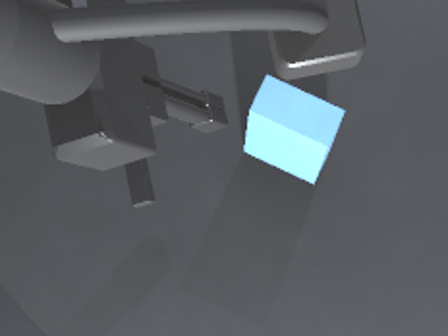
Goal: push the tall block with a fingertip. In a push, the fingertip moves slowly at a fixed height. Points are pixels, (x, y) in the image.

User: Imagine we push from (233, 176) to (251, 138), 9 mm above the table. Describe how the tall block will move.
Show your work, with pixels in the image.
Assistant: In the image, it goes mostly up.
The center of mass is at (291, 132). Projected to the push's height, it's at (287, 148).
The push's line passes left of the center of mass.
Pushing up, left of the center of mass, turns it clockwise.
Answer: It slides, and turns clockwise by about 30° (seen from above).
